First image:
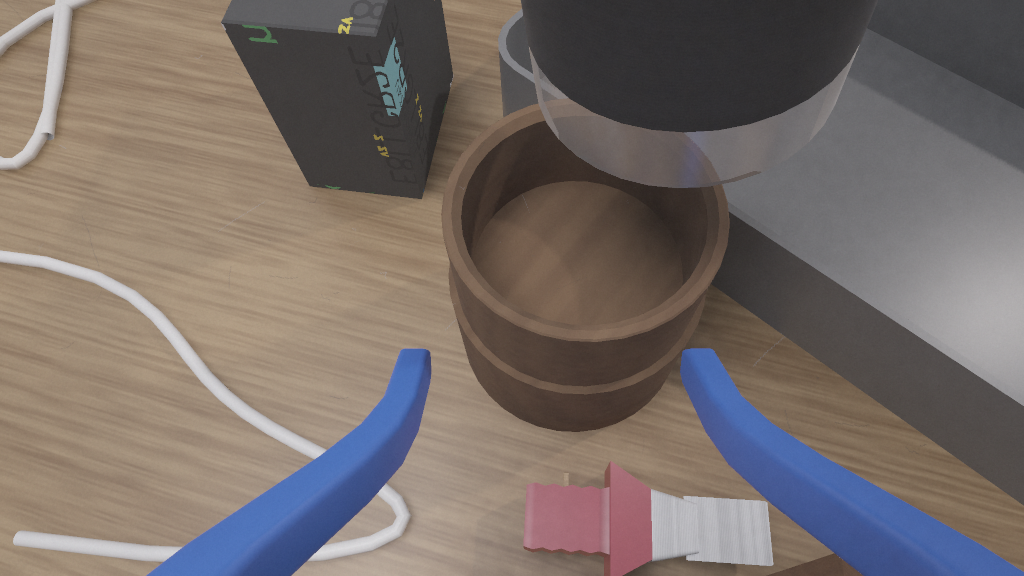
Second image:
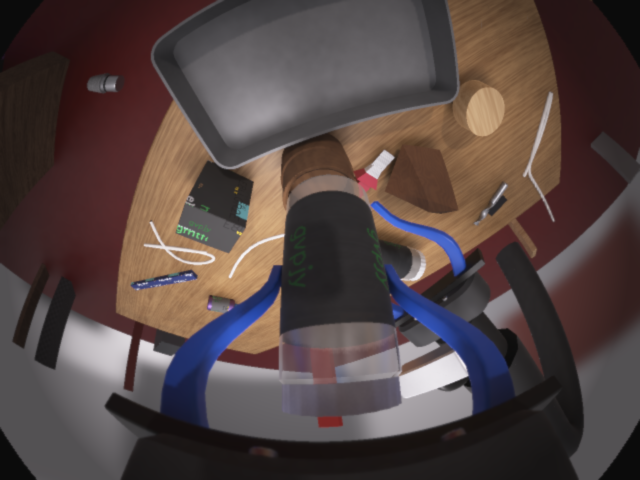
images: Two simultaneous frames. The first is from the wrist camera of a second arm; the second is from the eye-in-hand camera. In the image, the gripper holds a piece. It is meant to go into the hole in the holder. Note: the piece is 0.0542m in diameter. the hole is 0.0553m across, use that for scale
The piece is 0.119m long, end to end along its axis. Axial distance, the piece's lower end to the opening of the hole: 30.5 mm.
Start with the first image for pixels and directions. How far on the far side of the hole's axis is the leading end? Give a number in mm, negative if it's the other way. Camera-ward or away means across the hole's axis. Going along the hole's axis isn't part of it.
12.7
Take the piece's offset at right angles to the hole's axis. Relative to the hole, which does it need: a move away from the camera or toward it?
toward
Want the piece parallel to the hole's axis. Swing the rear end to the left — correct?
No
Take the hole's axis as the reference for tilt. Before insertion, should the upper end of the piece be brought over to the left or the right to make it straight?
right
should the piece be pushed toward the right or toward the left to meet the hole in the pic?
toward the left
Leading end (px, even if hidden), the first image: x=680, y=74
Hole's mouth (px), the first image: x=583, y=207
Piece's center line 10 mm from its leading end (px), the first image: x=685, y=31
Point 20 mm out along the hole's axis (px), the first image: x=590, y=151
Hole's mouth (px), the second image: x=321, y=199
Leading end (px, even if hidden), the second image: x=327, y=205
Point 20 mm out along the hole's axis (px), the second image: x=325, y=215
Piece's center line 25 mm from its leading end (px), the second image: x=330, y=234
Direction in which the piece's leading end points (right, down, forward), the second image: [-0.03, -0.81, 0.58]
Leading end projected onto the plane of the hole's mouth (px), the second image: x=322, y=180
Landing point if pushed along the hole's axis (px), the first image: x=654, y=171
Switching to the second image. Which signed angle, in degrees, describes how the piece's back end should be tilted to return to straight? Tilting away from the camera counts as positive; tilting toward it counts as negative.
-5°
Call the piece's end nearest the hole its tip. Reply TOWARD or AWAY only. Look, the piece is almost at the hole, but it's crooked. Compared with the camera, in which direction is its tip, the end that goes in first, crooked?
TOWARD
